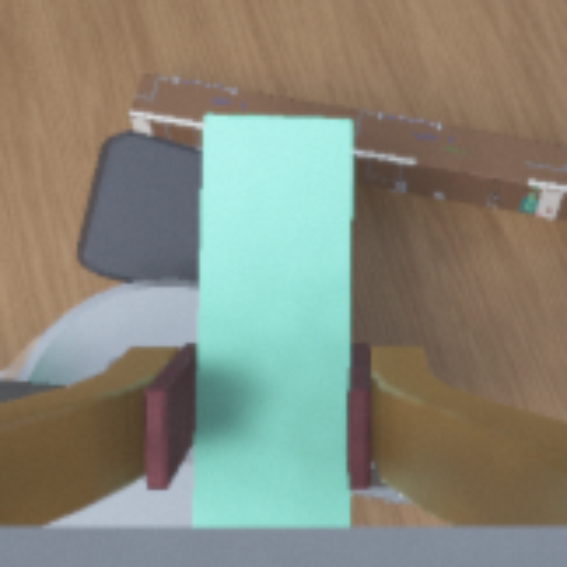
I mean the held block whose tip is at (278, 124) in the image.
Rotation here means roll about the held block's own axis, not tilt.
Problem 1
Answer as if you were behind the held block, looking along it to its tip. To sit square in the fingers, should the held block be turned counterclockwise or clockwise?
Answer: counterclockwise

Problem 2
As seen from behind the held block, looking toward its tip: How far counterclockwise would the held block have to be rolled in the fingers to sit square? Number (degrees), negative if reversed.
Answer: 4.6

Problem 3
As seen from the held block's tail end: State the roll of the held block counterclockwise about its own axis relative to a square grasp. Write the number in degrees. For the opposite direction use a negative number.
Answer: -4.6

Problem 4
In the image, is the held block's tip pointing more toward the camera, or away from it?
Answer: away
